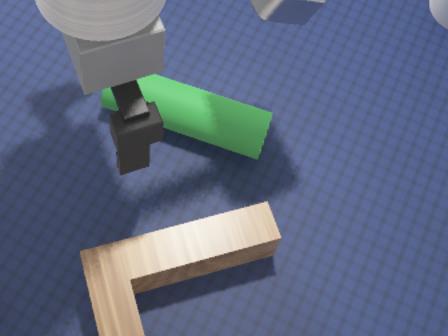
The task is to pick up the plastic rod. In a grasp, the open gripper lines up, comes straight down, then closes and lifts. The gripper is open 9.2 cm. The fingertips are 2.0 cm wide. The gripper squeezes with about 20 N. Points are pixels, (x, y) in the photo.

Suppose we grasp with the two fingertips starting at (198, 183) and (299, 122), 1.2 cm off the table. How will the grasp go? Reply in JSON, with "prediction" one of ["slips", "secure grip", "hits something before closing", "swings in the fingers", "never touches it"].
{"prediction": "slips"}
